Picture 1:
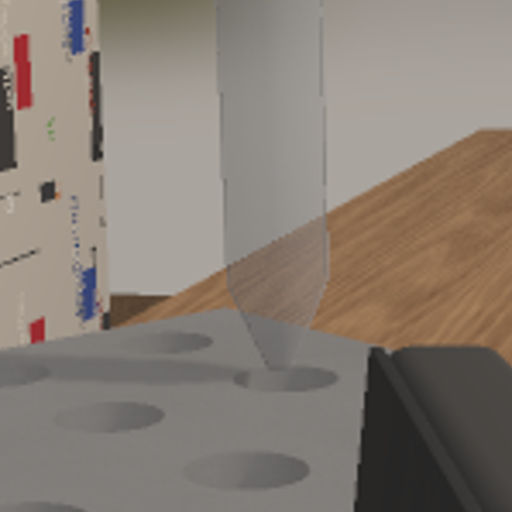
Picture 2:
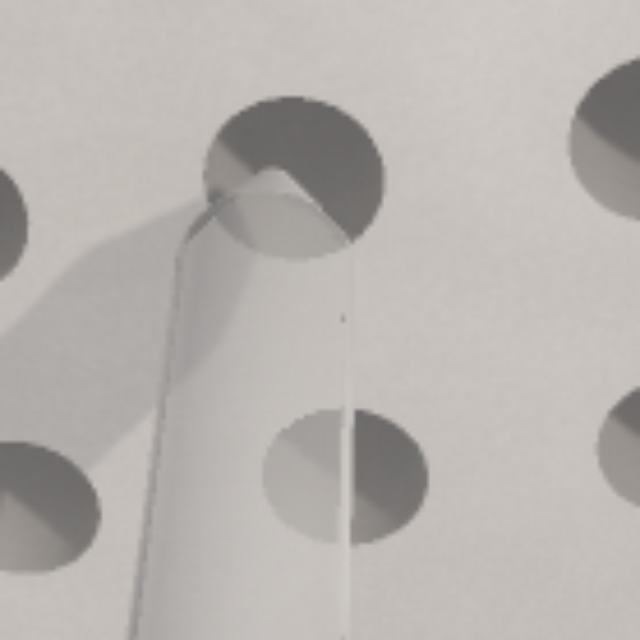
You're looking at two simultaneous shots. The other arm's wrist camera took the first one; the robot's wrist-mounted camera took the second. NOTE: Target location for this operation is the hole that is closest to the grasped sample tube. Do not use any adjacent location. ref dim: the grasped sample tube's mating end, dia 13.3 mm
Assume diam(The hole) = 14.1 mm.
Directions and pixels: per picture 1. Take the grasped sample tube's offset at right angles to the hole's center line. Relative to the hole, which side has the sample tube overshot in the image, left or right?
Left

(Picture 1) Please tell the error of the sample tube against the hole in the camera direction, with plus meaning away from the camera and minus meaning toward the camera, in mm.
+1.3 mm

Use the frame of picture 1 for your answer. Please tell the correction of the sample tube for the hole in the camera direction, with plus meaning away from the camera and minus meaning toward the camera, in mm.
-1.3 mm

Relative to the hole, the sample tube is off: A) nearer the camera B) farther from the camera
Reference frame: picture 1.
B

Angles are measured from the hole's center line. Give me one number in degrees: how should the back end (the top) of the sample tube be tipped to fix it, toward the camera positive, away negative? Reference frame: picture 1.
-2°

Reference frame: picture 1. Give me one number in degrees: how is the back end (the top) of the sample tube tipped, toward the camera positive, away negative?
+2°

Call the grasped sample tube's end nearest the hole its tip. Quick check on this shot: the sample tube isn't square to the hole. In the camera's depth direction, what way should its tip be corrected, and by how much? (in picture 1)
Toward the camera, 2°
